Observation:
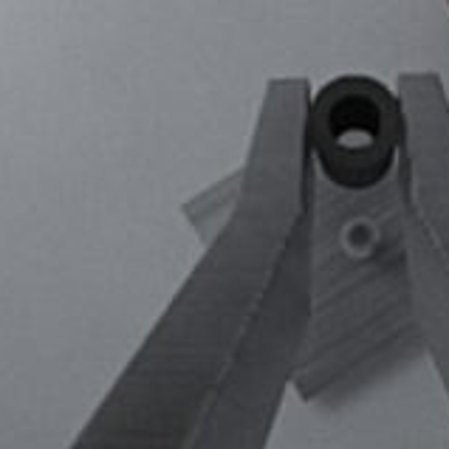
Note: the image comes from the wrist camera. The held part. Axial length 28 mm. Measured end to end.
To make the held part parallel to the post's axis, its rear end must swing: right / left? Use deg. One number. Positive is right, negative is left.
0
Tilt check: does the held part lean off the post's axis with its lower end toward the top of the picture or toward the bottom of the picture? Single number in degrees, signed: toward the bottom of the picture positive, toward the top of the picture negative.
0
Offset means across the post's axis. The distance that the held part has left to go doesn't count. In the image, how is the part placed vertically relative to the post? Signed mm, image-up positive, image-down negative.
+12 mm
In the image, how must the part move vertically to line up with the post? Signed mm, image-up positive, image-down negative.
-12 mm
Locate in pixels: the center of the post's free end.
[360, 236]
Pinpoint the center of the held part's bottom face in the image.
[355, 152]
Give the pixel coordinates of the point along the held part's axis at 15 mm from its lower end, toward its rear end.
[355, 137]
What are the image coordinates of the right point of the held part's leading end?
[393, 151]
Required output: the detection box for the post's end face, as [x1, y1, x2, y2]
[344, 220, 375, 251]
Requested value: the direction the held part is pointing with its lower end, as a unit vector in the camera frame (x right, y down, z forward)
[0.03, 0.24, 0.97]
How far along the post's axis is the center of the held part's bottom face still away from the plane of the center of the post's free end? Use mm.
Hard to tell when looking along the axis: roughly 0 to 8 mm. A look from the side would help.
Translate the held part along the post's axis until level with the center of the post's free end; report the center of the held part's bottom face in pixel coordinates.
[356, 155]
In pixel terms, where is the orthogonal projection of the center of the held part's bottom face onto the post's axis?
[360, 234]
